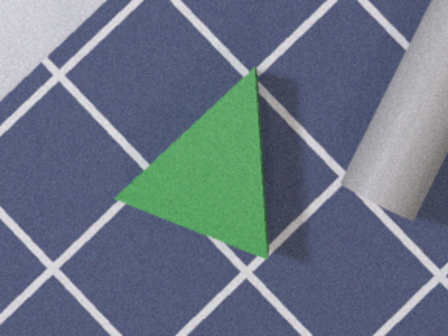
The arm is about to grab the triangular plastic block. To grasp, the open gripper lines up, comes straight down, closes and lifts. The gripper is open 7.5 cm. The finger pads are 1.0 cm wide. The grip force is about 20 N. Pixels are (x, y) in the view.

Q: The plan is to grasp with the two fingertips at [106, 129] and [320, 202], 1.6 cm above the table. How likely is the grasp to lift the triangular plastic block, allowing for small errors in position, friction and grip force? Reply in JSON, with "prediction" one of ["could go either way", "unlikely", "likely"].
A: {"prediction": "could go either way"}
